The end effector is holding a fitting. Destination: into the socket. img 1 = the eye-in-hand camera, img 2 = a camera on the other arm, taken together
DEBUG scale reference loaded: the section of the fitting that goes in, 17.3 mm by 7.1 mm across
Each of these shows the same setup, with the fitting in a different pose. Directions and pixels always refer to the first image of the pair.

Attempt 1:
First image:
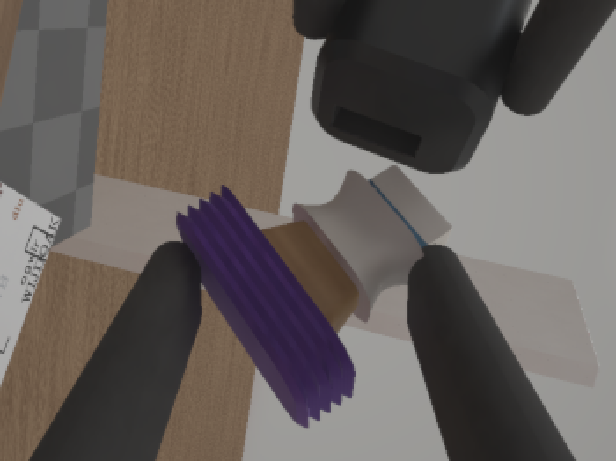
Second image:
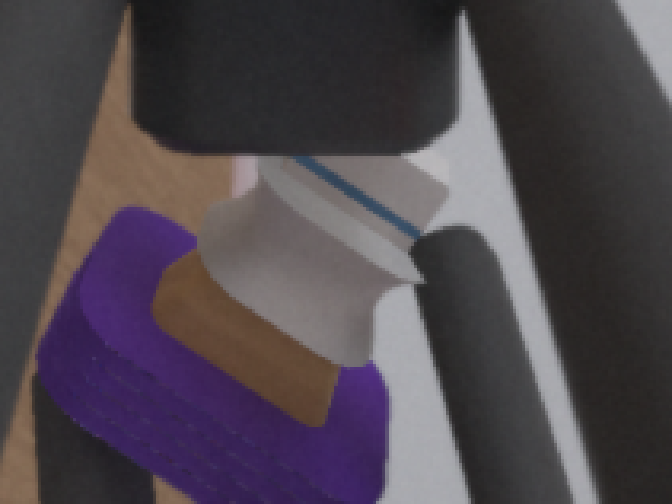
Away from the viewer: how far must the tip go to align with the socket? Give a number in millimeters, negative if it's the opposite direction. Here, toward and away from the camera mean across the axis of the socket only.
-5.8
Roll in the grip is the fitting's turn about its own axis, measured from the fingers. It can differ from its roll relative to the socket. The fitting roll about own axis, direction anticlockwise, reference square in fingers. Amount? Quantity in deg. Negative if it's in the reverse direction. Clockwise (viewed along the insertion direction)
2.7
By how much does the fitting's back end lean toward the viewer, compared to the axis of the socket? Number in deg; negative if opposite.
-6.3
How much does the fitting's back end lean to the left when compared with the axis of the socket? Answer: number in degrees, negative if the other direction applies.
32.6

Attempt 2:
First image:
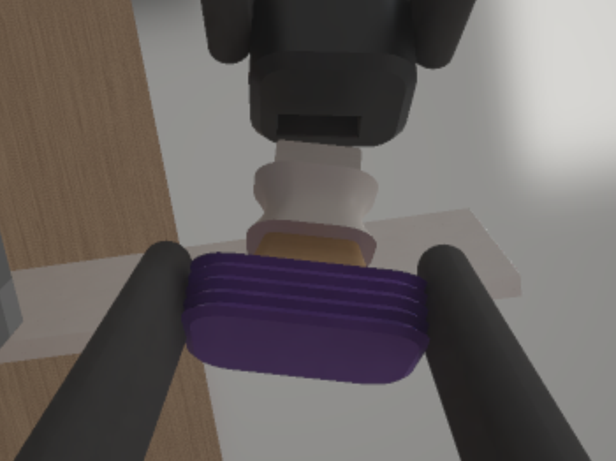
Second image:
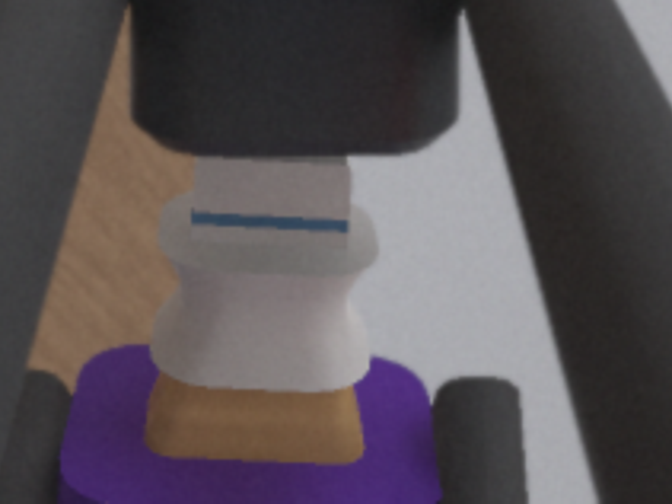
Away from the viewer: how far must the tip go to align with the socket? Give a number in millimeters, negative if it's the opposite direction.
0.0
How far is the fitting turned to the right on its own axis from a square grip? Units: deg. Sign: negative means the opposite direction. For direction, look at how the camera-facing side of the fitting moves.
3.9
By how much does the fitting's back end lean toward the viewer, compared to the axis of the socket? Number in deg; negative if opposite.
0.4
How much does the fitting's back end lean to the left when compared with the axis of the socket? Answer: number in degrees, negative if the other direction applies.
3.9

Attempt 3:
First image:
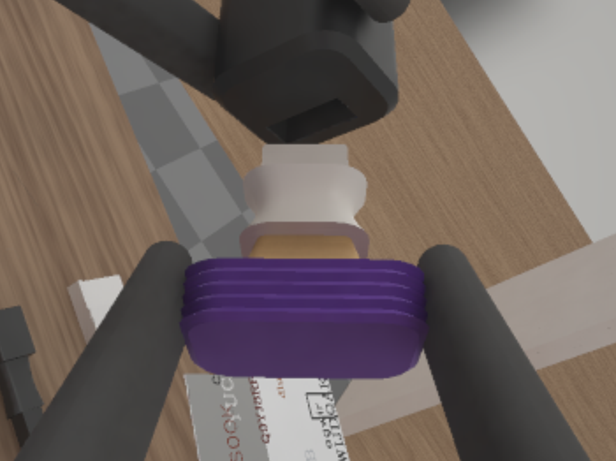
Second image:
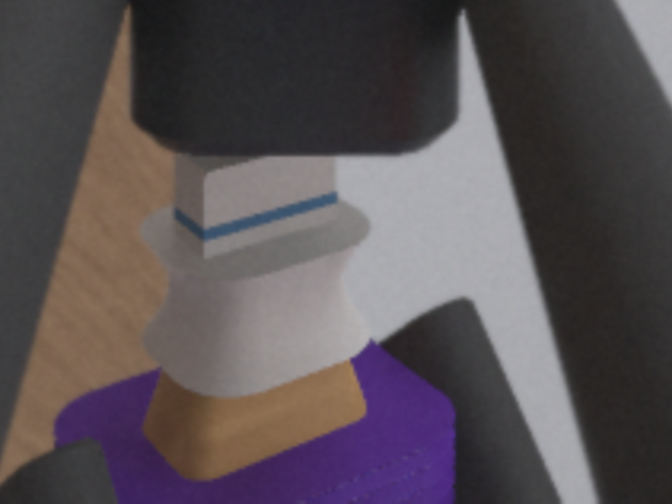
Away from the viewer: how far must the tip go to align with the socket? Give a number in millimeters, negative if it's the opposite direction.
-1.9
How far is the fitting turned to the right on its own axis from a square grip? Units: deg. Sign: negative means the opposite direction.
-0.7
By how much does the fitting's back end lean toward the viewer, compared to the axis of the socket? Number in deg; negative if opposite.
0.0
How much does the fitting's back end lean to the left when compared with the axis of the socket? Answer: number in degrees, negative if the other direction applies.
0.0

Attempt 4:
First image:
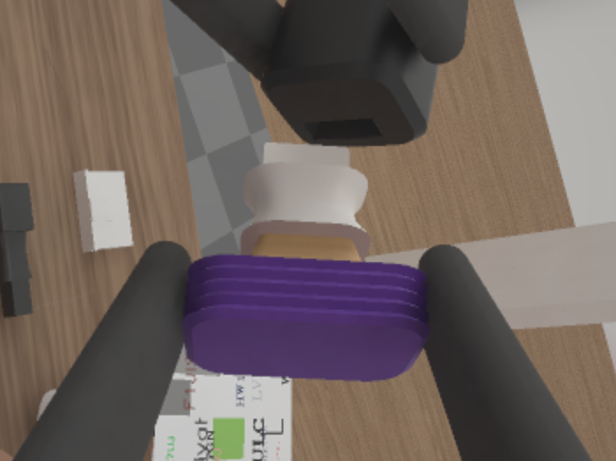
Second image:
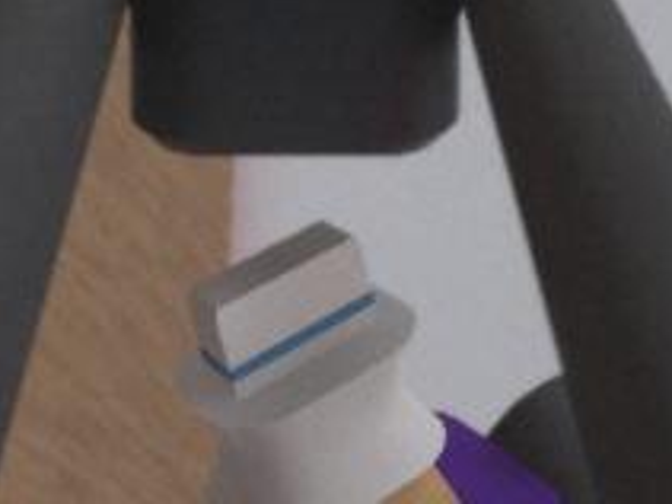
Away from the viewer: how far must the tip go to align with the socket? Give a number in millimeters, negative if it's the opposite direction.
10.3
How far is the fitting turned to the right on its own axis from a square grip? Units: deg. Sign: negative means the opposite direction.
5.0
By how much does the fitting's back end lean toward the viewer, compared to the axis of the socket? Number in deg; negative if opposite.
7.8
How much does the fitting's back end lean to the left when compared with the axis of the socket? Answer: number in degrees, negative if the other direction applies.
-11.9
